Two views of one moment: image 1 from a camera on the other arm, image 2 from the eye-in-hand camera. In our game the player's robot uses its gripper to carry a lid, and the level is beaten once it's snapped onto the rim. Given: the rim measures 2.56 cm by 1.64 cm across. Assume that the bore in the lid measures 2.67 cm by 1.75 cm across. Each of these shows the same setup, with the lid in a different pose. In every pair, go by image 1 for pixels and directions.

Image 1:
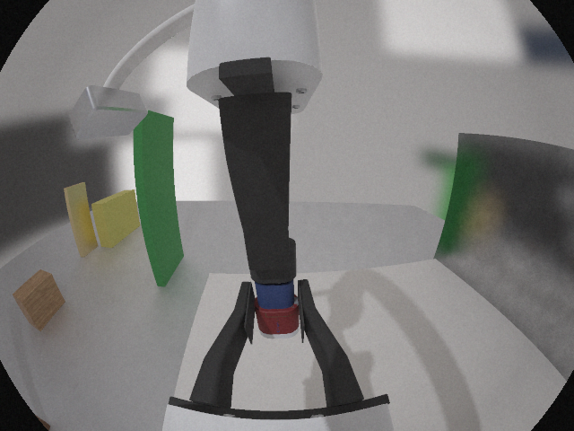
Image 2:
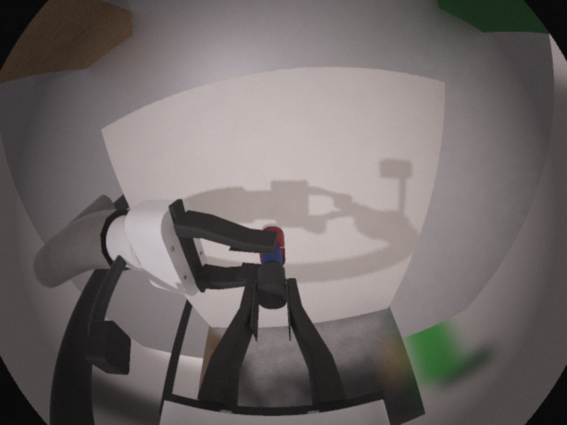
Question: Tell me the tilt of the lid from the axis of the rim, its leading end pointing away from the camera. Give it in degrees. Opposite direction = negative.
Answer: 0
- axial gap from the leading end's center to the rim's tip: 3.2 mm

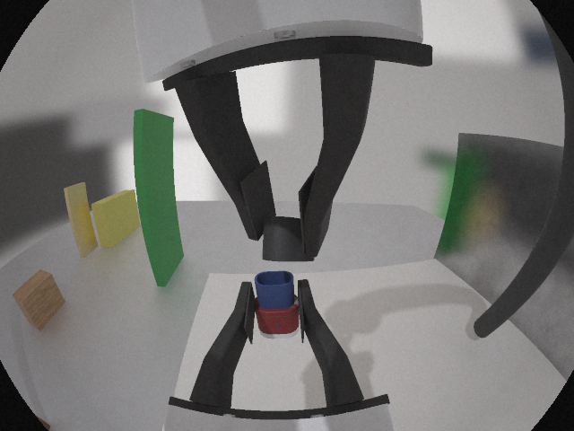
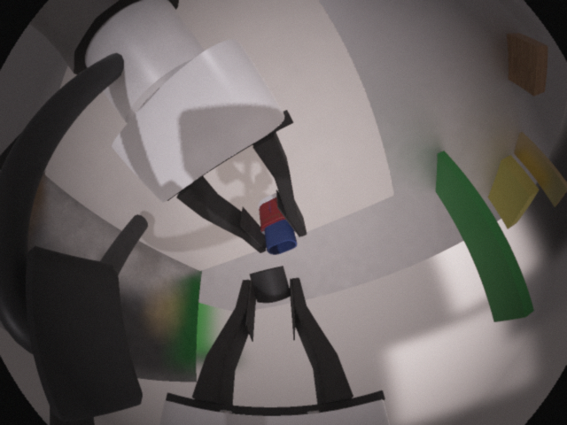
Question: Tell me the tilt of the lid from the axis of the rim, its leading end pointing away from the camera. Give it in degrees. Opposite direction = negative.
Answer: -27
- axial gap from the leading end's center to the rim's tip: 21.2 mm

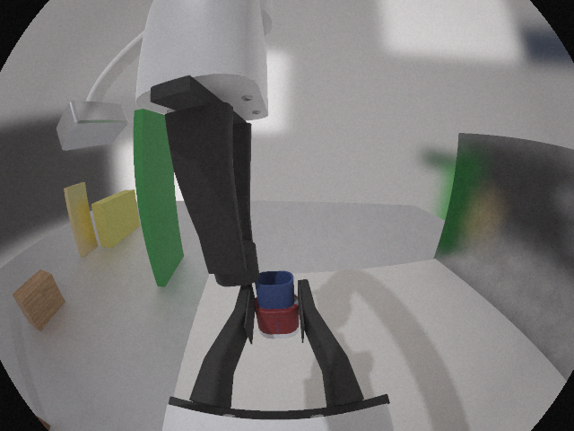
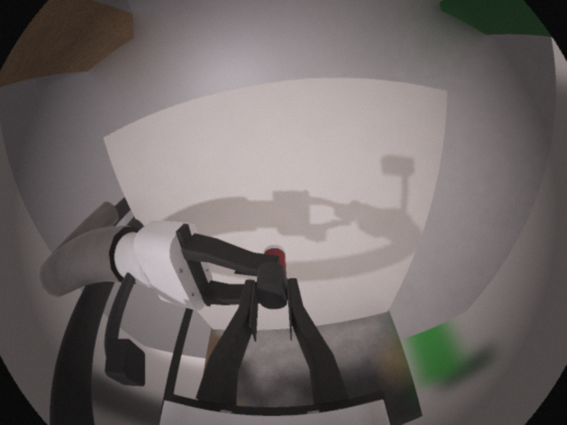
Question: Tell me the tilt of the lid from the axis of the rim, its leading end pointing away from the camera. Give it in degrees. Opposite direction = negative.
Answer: 2
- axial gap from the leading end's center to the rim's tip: 1.2 mm
